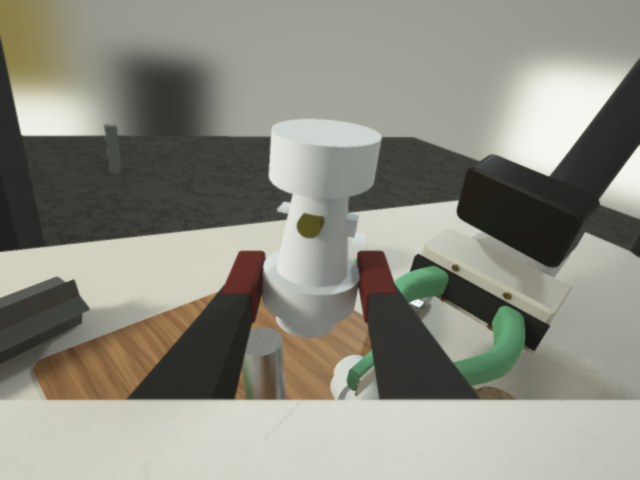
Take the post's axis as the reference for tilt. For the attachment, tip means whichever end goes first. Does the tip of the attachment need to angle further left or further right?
Further right
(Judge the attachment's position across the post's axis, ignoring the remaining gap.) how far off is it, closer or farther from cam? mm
closer, 13 mm
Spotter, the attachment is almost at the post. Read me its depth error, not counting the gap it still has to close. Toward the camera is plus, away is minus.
+13 mm
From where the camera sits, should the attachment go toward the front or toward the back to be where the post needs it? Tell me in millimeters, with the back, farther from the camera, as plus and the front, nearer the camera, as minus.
+13 mm
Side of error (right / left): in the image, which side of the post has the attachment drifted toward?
Right
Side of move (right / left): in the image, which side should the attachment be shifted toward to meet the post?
Left
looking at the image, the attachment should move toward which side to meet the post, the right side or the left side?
the left side
